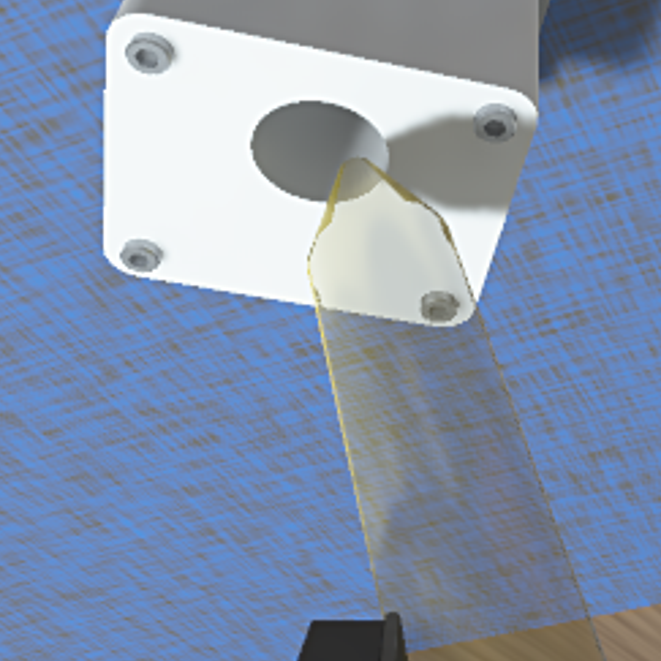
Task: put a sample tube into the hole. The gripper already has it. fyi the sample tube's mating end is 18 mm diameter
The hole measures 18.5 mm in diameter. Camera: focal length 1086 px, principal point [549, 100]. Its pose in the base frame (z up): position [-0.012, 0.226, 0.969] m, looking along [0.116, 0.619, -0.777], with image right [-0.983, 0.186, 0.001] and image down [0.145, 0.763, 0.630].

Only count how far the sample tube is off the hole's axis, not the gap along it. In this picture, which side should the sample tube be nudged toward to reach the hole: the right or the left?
It should be nudged toward the left.
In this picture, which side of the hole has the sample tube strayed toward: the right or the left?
It has strayed toward the right.
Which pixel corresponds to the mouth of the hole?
[320, 153]
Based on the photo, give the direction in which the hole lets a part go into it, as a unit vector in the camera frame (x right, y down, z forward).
[0.00, -0.63, 0.78]
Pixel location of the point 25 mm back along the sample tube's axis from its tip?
[396, 308]
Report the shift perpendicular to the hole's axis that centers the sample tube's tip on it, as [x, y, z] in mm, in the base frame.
[4.7, -2.0, 0.0]
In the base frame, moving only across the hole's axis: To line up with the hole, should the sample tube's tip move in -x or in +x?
+x
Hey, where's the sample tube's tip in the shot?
[356, 169]
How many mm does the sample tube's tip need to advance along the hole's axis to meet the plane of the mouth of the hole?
2.1 mm
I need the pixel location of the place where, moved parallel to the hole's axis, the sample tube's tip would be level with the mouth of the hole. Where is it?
[358, 159]
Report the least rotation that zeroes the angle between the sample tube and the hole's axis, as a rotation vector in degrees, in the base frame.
[4, 18, 0]
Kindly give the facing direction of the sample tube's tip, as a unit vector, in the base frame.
[0.31, -0.06, -0.95]
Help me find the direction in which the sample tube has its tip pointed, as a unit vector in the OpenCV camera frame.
[-0.32, -0.60, 0.73]
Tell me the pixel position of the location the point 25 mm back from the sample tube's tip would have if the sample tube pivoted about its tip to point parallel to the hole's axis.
[326, 316]
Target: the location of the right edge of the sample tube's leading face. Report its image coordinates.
[372, 169]
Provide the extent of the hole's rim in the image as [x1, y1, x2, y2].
[250, 100, 388, 202]
